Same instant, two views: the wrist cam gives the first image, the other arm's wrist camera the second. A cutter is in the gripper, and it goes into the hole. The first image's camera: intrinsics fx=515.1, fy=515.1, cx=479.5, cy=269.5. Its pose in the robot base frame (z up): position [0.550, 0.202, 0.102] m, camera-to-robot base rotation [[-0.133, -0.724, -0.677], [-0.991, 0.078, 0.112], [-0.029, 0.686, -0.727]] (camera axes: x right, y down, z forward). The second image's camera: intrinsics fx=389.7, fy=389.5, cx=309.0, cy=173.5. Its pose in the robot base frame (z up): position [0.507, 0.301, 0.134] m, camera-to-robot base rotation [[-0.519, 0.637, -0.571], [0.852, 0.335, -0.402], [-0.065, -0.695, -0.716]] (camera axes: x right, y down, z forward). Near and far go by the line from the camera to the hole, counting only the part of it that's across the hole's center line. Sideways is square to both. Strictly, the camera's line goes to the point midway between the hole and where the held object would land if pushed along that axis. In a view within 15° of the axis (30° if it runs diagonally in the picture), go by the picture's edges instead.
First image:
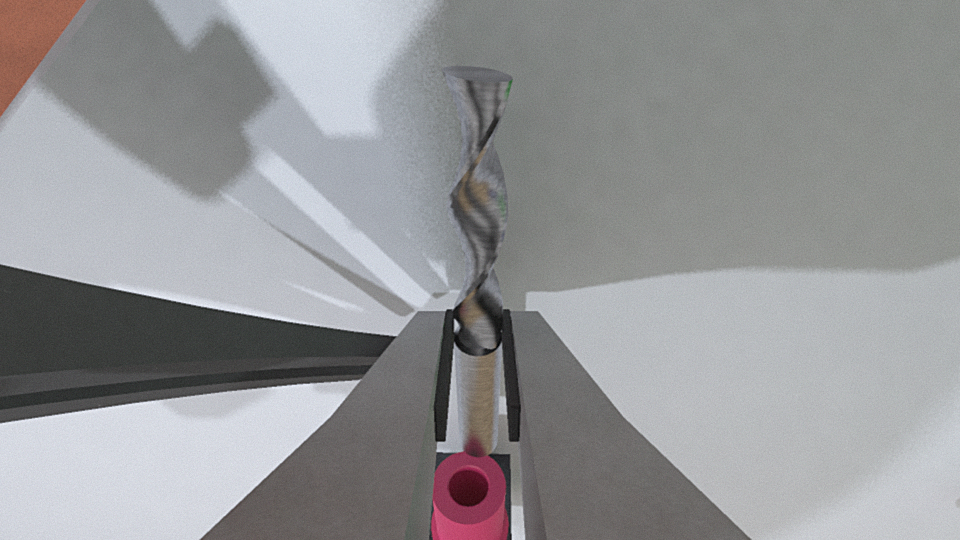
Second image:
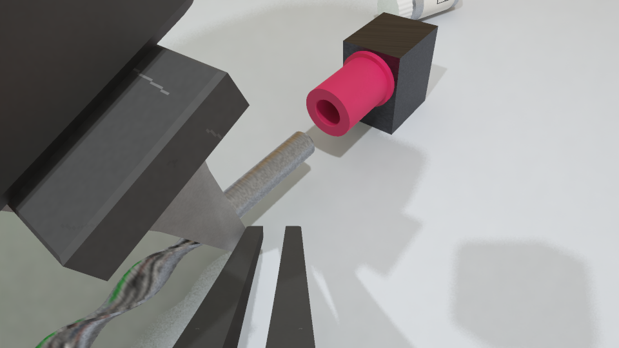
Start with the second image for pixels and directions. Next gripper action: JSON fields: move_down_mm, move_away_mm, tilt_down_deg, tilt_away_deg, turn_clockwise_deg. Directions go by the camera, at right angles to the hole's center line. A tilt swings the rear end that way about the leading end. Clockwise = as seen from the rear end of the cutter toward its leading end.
{"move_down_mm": -3.3, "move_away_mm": -8.8, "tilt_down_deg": 0, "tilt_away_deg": 0, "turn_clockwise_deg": 0}
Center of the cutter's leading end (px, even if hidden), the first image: (478, 441)
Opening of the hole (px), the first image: (468, 485)
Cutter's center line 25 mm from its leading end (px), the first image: (478, 397)
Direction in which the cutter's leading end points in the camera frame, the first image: [0.00, 0.73, 0.69]
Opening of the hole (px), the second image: (327, 113)
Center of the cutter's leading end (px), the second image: (305, 141)
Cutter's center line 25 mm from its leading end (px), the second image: (267, 174)
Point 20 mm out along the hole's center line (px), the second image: (298, 137)
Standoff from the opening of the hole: 12.5 mm
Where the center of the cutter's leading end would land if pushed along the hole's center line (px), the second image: (322, 126)
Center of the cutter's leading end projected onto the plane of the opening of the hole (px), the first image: (478, 459)
